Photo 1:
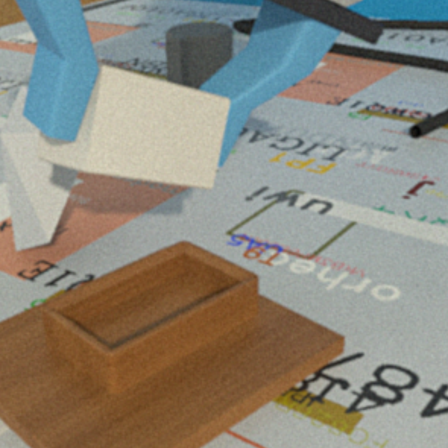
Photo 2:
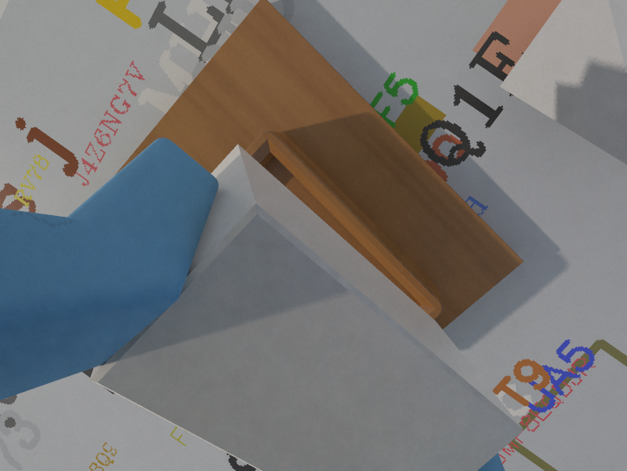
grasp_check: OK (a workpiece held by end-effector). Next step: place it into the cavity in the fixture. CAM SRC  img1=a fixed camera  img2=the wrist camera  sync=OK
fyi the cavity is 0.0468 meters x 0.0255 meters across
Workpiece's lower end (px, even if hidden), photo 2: (297, 293)
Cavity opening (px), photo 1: (151, 290)
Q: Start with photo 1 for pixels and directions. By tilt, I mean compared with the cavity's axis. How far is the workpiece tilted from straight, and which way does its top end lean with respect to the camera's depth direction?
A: 19 degrees, top end away from the camera
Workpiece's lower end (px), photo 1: (127, 175)
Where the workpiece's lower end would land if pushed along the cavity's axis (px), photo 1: (135, 281)
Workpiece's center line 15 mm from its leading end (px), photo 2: (319, 354)
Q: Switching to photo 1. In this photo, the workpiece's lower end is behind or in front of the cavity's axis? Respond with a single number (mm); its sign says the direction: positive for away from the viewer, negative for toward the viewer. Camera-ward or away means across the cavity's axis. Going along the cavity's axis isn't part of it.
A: 5.4
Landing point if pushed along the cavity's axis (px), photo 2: (325, 248)
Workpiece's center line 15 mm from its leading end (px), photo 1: (137, 117)
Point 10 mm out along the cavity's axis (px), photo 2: (295, 282)
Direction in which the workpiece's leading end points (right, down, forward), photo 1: [-0.19, 0.96, 0.19]
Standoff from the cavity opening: 32.5 mm
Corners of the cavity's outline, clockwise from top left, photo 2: (267, 152), (422, 307), (338, 379), (192, 233)
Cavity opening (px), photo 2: (304, 269)
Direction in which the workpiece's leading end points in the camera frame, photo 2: [-0.21, -0.38, 0.90]
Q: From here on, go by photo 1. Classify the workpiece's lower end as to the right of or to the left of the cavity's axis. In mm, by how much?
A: Left, 4.3 mm
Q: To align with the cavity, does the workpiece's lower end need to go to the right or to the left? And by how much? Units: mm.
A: Right, 4.3 mm
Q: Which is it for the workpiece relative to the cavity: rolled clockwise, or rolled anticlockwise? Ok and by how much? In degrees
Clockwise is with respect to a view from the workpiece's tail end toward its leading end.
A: 0 degrees
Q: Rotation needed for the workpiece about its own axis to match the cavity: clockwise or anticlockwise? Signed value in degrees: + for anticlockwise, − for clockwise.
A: 0
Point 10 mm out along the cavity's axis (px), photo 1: (149, 258)
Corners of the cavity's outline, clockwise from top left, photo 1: (56, 305), (183, 246), (243, 275), (112, 343)
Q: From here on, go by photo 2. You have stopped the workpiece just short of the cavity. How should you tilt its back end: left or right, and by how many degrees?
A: Left, 21°
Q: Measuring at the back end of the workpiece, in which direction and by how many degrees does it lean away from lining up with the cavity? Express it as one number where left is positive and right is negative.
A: -21°
